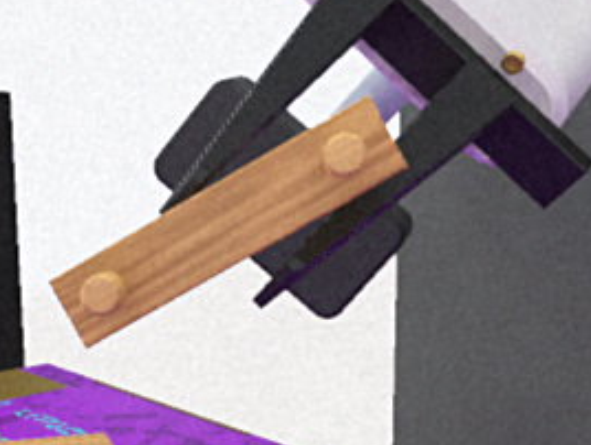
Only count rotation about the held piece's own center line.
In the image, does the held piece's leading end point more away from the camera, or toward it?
toward
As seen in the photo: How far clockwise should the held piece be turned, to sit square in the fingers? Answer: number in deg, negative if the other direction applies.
-17
